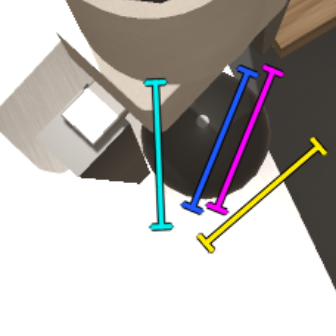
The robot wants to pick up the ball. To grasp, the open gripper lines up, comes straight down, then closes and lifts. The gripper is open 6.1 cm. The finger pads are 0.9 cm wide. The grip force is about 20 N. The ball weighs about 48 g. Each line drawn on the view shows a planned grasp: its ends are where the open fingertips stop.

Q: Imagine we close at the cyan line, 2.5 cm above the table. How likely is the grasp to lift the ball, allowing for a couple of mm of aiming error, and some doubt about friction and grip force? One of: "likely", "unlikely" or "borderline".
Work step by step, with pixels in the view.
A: Open fingertips: (155, 82) and (161, 226)
Way in: clear.
The fingers overlap it by 2.4 cm from their tips.
They only catch its edge, so the first finger pushes it aside.
Answer: unlikely
